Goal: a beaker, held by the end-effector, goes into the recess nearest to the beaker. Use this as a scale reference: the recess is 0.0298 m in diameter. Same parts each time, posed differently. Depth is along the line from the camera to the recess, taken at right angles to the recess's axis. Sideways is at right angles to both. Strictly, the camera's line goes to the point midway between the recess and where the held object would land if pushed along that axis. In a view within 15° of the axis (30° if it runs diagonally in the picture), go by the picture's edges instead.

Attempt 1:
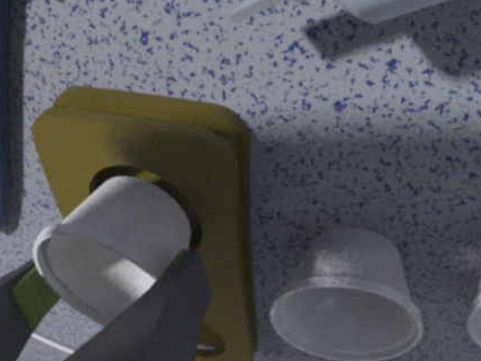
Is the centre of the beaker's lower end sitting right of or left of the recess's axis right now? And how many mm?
0.0 mm

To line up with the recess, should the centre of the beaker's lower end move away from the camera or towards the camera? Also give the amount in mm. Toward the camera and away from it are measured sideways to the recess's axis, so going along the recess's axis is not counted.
0.0 mm

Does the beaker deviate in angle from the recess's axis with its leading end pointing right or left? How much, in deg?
0 degrees

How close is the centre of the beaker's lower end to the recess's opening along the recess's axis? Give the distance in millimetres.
0.1 mm

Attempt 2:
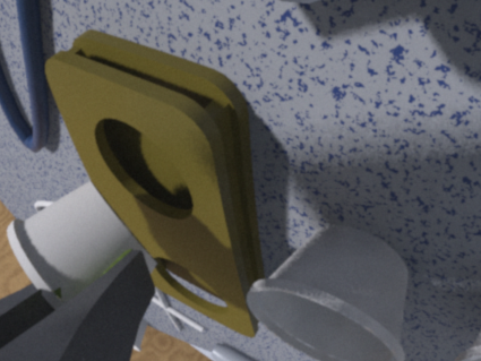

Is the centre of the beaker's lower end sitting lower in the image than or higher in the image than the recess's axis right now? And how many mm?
4.2 mm lower

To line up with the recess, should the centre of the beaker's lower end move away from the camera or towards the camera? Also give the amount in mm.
5.9 mm towards

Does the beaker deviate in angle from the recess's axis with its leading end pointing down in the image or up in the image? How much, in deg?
8 degrees down

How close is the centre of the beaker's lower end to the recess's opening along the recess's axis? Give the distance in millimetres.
9.5 mm

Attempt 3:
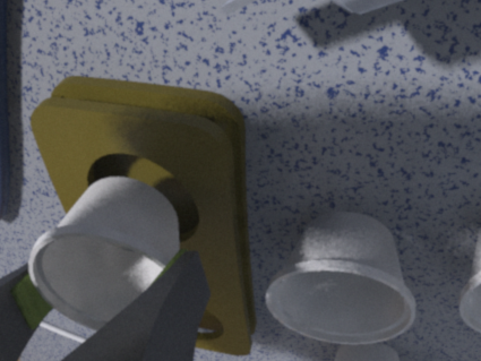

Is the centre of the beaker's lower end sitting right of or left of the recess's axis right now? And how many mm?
1.0 mm left

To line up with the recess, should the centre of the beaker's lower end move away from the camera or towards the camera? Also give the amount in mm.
2.1 mm towards

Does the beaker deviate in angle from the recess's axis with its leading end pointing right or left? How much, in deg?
7 degrees left

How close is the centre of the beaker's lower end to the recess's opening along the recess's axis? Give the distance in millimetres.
3.6 mm

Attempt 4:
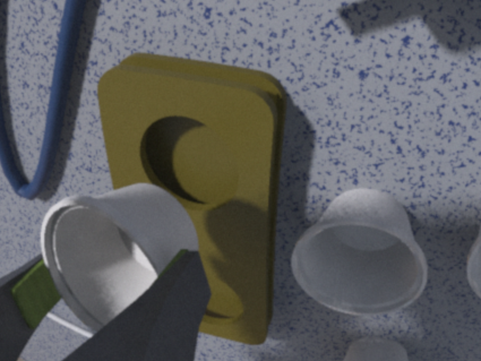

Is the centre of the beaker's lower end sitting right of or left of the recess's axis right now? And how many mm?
2.5 mm right

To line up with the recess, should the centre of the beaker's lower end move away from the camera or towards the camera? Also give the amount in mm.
1.8 mm towards

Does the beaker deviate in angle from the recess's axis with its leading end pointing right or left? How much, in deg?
12 degrees right

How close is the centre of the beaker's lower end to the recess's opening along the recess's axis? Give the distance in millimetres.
21.9 mm

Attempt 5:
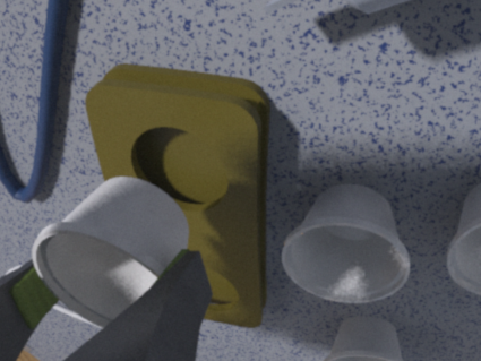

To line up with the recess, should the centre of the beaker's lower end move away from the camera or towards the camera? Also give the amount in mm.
6.3 mm away

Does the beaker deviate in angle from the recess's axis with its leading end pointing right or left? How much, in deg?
1 degree left

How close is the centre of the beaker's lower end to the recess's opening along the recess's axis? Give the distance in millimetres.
23.2 mm
